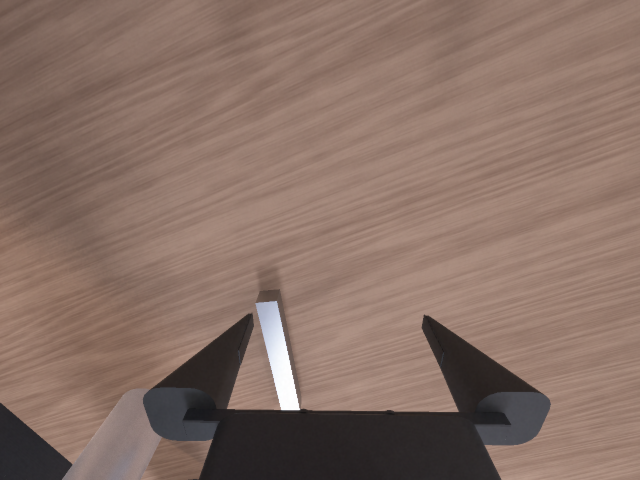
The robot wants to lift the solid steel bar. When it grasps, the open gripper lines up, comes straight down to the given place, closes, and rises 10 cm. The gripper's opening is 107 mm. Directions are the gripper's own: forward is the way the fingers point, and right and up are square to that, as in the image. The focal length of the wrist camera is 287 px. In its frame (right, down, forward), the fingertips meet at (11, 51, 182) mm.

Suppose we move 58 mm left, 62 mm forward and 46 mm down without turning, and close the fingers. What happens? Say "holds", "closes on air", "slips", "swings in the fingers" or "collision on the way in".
closes on air

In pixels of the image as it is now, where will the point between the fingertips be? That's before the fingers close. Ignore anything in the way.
(268, 316)
